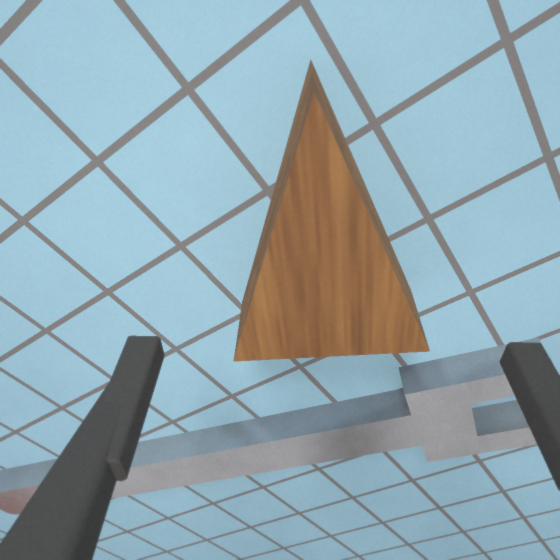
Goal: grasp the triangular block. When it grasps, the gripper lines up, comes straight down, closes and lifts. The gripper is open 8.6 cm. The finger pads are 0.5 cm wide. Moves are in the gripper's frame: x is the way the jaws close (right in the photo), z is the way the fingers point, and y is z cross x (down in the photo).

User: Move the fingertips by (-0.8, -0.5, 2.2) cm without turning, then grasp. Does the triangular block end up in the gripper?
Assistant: Yes

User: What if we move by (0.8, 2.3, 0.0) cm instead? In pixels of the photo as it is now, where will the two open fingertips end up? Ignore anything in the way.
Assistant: (202, 402) and (504, 409)

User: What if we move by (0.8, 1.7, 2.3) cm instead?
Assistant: (214, 330) and (486, 335)

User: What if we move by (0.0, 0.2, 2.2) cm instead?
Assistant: (181, 297) and (474, 301)

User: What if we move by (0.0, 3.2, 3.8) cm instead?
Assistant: (201, 331) and (438, 335)
